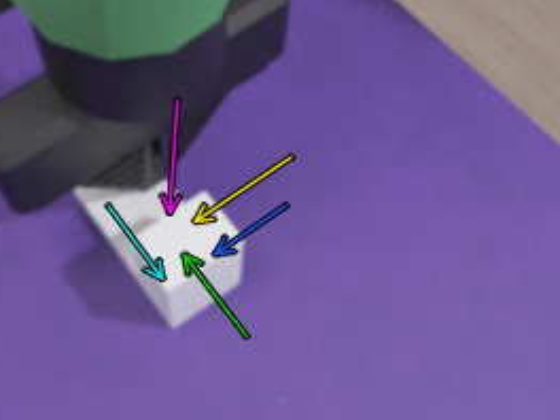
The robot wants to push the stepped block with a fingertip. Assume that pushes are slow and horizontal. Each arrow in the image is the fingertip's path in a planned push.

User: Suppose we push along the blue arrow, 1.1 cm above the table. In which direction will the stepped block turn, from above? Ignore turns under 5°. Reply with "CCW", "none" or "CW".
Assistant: CW
